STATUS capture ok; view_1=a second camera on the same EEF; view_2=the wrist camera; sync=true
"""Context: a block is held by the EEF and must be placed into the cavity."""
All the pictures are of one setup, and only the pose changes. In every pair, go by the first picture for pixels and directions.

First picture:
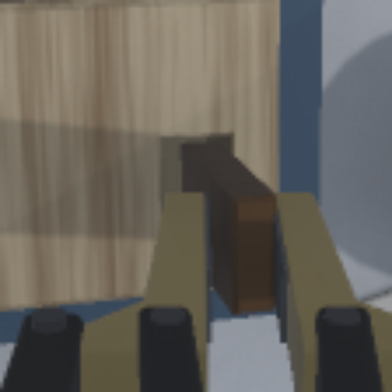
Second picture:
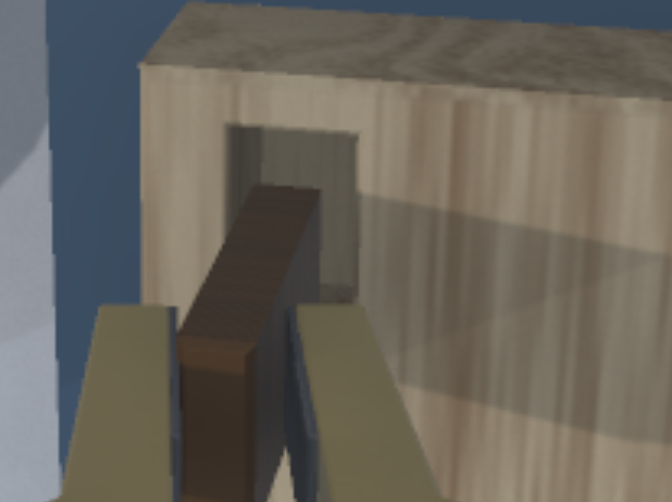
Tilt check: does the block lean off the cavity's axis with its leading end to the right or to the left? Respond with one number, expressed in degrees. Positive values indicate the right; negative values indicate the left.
0

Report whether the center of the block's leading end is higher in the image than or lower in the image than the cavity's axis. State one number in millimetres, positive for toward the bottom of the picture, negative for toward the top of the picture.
-3

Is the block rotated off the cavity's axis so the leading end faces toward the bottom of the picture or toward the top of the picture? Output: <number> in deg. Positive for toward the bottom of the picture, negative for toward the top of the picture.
0

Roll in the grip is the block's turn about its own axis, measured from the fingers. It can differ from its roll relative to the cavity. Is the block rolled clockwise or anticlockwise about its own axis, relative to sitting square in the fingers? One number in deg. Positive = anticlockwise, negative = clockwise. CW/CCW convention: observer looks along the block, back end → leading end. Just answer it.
1

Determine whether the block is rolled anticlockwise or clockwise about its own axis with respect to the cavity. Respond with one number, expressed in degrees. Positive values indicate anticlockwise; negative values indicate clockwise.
0
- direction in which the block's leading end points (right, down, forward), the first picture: [-0.24, -0.22, 0.95]

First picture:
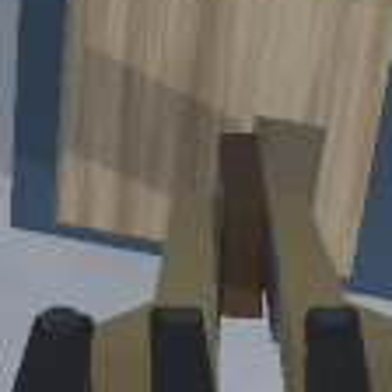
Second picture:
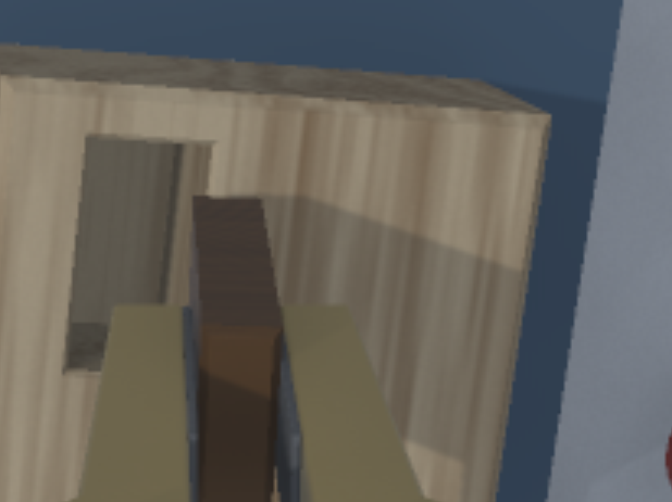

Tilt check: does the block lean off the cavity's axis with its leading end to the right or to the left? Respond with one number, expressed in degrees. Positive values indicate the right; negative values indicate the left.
-9

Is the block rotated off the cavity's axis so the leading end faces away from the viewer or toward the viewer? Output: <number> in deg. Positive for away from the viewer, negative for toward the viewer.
8

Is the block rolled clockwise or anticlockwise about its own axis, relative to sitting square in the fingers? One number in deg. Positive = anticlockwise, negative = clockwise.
-2

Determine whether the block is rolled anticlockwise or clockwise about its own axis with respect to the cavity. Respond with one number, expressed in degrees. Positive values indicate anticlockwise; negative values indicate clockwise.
4
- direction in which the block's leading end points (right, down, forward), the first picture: [0.00, -0.30, 0.95]
